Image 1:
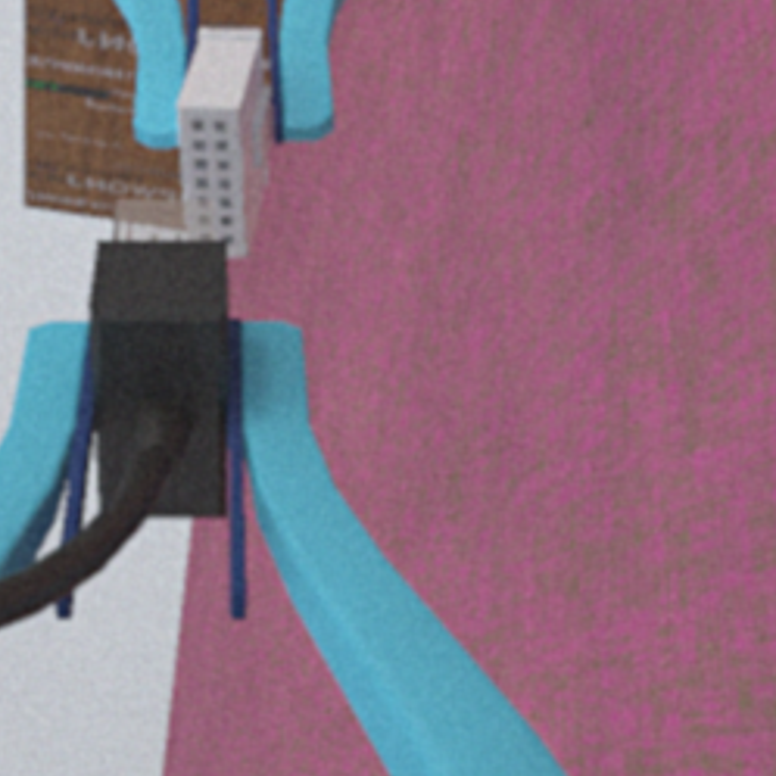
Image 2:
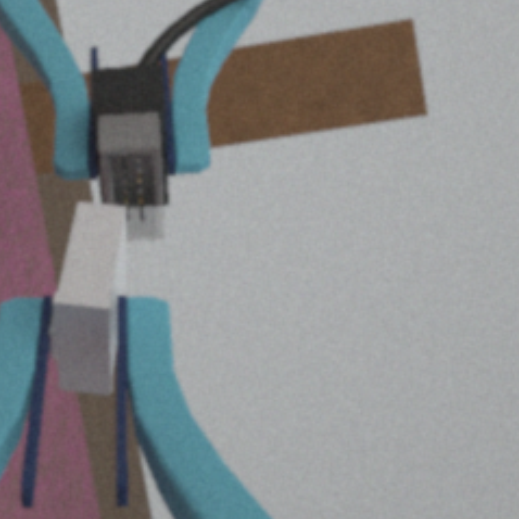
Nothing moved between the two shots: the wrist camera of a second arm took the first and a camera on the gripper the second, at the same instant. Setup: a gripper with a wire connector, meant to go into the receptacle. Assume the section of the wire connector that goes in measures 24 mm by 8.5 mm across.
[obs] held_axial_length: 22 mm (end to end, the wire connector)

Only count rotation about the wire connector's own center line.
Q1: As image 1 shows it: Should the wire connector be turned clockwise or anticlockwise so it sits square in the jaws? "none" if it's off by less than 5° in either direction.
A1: none
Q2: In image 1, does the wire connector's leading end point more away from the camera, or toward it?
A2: Toward
